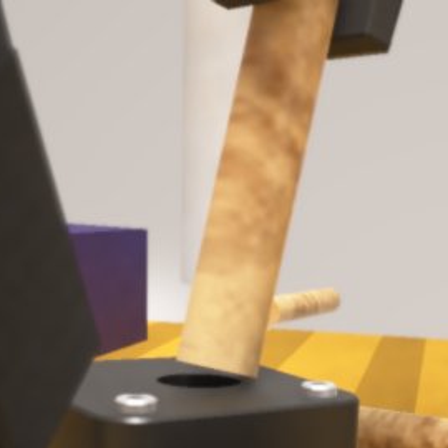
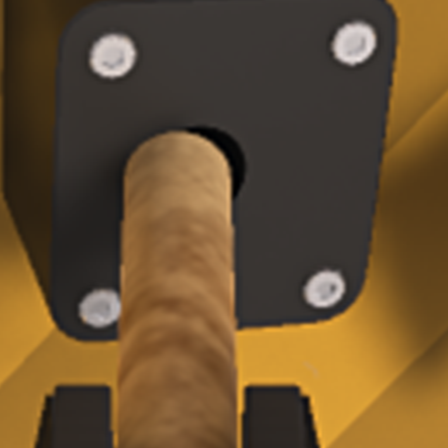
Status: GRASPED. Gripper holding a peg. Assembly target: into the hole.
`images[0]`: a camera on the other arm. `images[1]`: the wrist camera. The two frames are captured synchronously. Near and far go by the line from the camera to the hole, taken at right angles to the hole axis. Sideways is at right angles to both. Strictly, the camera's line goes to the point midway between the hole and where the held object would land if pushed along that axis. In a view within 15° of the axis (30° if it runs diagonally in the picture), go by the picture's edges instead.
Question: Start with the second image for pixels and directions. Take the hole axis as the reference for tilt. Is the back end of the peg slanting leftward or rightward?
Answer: It slants leftward.
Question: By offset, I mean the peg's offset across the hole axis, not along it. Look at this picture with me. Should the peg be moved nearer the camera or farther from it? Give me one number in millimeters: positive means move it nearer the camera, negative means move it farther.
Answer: -1.6 mm
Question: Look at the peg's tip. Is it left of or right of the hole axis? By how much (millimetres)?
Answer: Left, 1.8 mm
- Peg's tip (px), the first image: (216, 369)
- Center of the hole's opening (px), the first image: (199, 380)
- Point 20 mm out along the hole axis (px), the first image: (200, 233)
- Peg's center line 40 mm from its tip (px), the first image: (277, 87)
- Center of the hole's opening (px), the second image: (194, 174)
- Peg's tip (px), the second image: (177, 178)
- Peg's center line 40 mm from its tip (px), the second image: (177, 407)
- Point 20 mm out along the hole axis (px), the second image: (247, 270)
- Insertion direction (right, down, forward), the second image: [-0.26, -0.59, 0.77]
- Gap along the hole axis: 1.6 mm
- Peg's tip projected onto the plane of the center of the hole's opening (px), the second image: (173, 171)
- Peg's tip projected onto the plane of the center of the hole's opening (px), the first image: (216, 380)
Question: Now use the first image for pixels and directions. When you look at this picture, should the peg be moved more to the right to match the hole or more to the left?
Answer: left
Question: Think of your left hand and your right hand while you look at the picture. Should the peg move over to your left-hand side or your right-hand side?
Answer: It should move over to the left-hand side.
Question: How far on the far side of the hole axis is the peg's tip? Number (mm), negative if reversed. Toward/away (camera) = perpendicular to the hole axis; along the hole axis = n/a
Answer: 0.6
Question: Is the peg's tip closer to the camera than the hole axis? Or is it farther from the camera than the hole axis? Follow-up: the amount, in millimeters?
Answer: Farther, 0.6 mm
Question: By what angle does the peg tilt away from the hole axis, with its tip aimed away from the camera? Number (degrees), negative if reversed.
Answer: -10
